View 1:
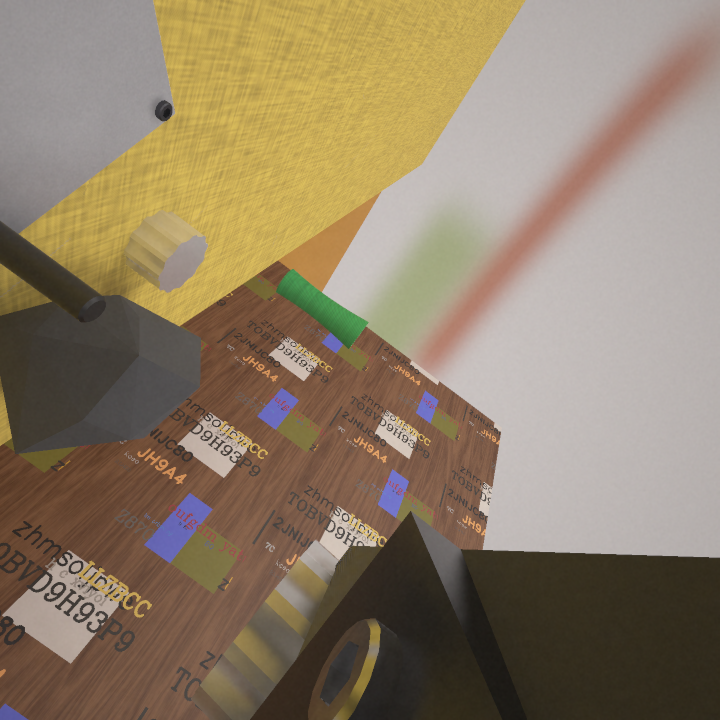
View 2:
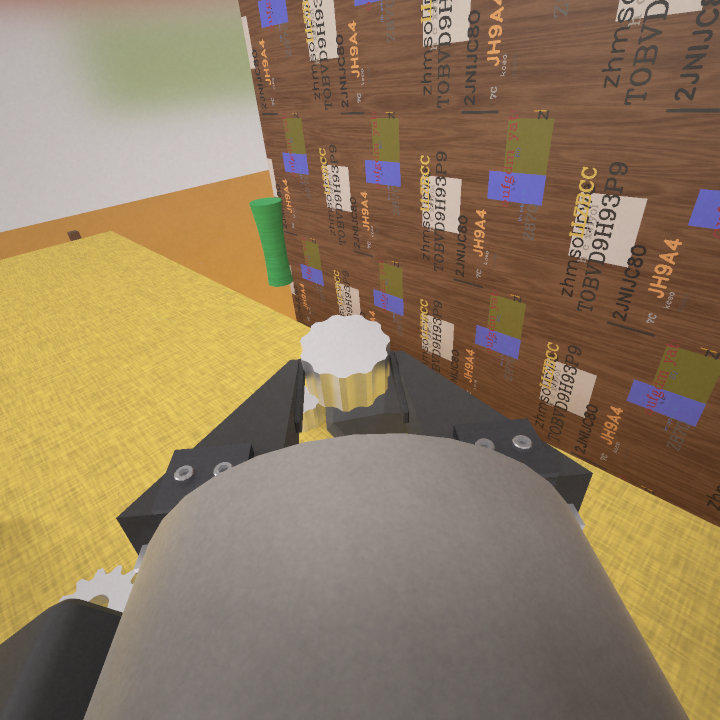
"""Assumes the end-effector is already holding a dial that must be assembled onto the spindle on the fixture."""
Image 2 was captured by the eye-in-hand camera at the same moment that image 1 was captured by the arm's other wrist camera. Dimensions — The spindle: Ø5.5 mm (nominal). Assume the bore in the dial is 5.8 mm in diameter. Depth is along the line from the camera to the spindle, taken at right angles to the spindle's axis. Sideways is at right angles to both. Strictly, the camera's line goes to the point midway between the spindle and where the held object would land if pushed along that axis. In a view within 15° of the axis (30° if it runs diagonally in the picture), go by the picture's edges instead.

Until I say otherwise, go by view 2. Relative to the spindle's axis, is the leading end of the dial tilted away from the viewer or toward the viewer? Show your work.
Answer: If it were straight, the dial would be seen about 54° from end-on
It's seen about 41° from end-on
Its tail end leans 54 - 41 = 13° toward the viewer, so its leading end points away from the viewer
=> Away

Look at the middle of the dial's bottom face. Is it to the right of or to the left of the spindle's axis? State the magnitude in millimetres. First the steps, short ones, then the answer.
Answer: Leading end at (347, 377), spindle at (298, 488)
Gap along the axis ≈ 52.7 mm
Pushed straight on, it lands at (359, 476)
Its miss has a component of 62.2 px to the right
Scale that way ≈ 2.38 px/mm
Offset = 62.2 / 2.38 = 26.1 mm
=> 26.1 mm right

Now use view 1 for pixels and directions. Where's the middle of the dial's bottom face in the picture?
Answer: (259, 611)

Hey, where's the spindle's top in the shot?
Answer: (95, 311)

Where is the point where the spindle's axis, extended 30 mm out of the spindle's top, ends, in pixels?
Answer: (240, 417)

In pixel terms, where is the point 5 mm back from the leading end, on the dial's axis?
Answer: (280, 631)

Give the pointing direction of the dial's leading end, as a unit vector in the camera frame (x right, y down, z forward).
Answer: [-0.78, -0.60, 0.19]

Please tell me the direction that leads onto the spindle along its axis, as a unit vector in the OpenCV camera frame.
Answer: [-0.80, -0.60, -0.03]

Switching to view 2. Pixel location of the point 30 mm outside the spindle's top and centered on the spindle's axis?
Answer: (285, 436)

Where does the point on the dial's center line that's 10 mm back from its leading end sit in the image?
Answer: (346, 358)

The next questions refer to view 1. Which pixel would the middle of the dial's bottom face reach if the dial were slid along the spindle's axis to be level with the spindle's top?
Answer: (12, 433)
